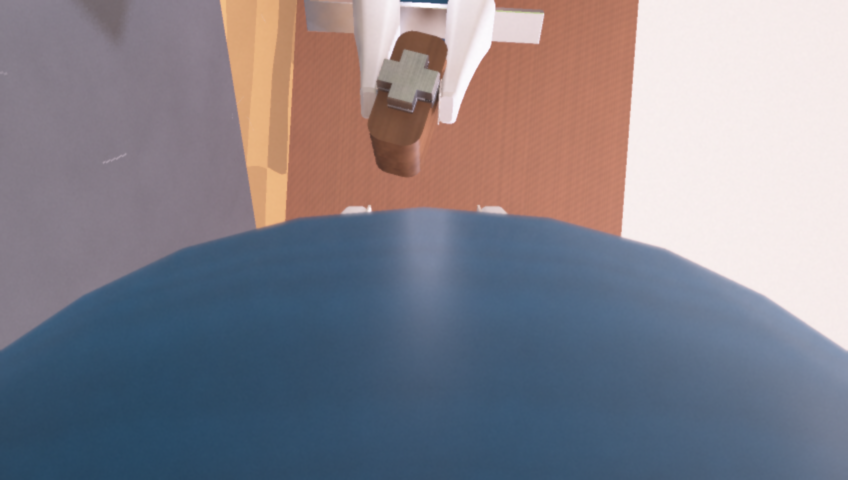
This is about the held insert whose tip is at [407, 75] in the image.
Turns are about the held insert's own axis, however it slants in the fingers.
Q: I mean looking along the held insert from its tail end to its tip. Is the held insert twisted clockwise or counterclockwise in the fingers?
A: counterclockwise
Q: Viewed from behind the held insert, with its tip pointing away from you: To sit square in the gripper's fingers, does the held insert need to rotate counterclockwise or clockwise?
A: clockwise
